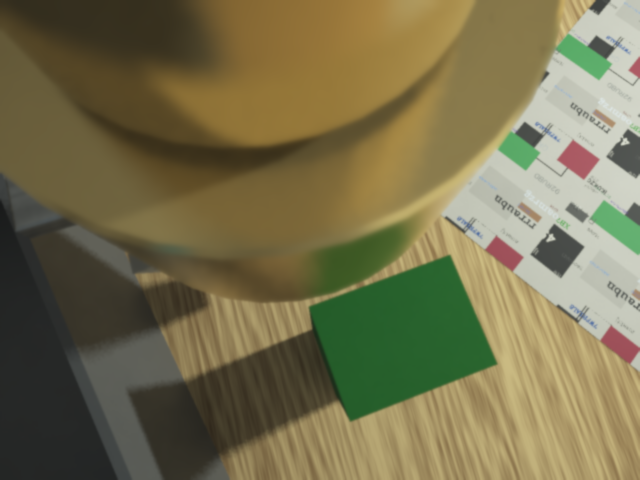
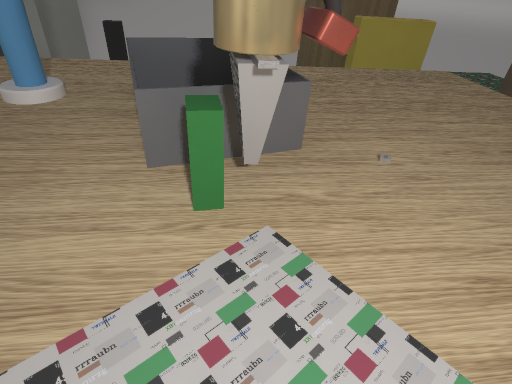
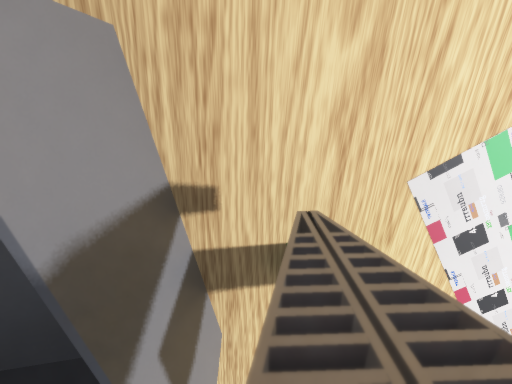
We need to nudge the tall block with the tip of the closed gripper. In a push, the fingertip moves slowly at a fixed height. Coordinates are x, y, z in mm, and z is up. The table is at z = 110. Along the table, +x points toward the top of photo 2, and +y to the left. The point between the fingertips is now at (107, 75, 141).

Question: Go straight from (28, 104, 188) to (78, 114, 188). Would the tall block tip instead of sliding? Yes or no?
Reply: Yes
